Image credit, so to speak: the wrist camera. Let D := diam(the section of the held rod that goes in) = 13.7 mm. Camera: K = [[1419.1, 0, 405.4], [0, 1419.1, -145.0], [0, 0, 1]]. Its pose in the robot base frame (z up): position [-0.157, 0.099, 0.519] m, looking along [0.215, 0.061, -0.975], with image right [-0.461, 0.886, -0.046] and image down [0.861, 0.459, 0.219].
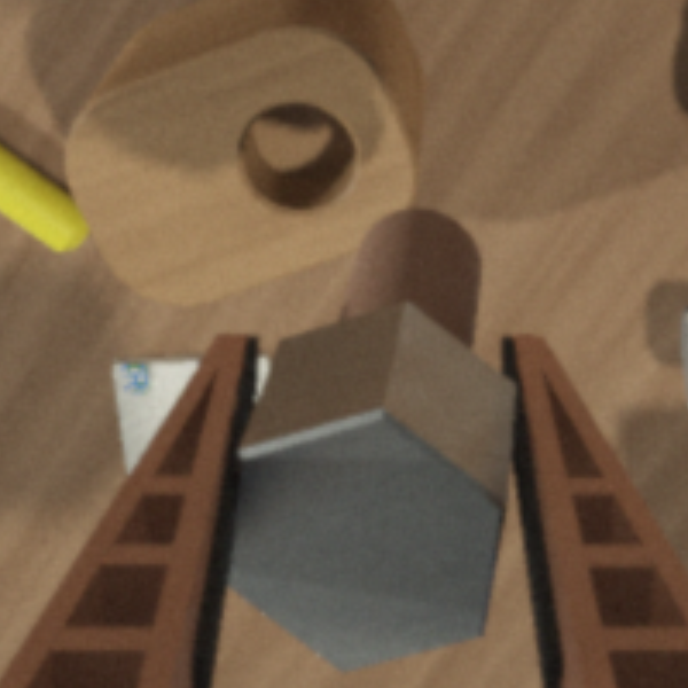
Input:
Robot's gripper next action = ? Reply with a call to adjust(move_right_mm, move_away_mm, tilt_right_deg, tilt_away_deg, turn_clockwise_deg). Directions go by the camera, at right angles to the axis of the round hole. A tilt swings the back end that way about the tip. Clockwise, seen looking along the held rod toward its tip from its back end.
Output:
adjust(-16.2, 3.1, 4, -1, 0)
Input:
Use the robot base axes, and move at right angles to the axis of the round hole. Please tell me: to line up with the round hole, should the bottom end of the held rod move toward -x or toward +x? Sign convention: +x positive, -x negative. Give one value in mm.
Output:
+7.9
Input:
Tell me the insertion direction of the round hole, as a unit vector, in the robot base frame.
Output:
[0.00, 0.00, -1.00]
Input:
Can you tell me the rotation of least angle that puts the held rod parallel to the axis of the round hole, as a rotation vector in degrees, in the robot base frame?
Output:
[-3, -2, 0]
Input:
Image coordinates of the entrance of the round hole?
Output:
[298, 159]
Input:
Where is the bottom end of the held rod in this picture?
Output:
[421, 256]
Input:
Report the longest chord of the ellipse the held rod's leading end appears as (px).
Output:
88 px
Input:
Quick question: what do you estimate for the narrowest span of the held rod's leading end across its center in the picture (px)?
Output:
79 px
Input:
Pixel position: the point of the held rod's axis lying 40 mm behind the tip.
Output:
[371, 497]
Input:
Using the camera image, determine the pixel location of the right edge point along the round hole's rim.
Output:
[355, 169]
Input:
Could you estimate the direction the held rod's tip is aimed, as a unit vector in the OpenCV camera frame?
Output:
[0.11, -0.22, 0.97]
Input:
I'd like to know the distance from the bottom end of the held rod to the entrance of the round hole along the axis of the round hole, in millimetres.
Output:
24.9 mm
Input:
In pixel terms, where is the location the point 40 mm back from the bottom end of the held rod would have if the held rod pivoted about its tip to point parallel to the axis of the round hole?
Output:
[404, 497]
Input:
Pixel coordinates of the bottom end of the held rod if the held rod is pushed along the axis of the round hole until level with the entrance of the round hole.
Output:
[428, 159]
